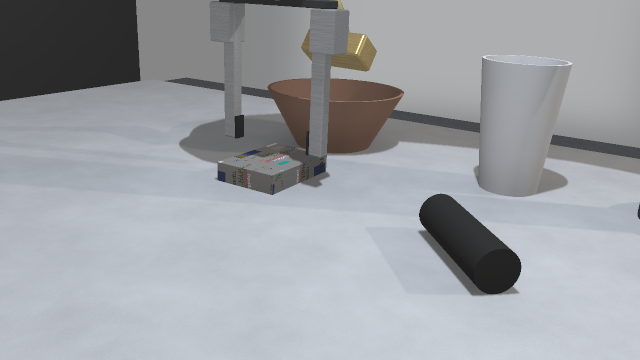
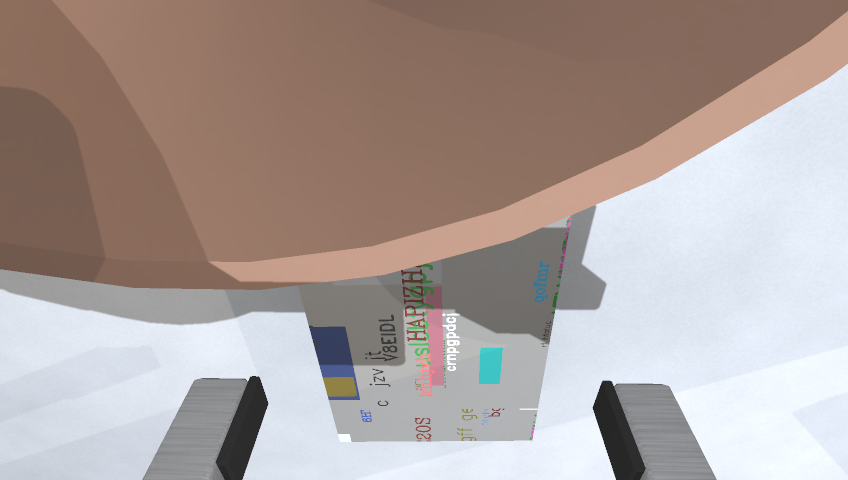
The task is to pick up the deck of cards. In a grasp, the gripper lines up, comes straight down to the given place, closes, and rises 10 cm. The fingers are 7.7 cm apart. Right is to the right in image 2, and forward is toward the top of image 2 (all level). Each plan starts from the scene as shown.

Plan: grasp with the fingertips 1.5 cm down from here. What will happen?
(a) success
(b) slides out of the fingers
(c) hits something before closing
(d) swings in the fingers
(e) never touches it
a

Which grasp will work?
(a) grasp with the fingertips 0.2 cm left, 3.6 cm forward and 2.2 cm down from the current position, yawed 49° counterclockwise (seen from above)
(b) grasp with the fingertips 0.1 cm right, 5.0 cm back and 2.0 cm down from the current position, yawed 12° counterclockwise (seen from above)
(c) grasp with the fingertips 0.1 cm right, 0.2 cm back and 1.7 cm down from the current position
(c)

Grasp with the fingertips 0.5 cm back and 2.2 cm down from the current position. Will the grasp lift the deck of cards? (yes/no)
yes

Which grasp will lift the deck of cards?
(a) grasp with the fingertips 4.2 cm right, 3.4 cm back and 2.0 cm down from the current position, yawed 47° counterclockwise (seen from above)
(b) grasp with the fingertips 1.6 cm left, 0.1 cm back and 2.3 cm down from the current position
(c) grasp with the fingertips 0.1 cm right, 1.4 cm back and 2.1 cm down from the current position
(c)

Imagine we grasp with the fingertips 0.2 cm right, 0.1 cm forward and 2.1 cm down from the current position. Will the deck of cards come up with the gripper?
Yes.

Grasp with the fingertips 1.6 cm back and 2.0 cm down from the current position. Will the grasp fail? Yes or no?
No
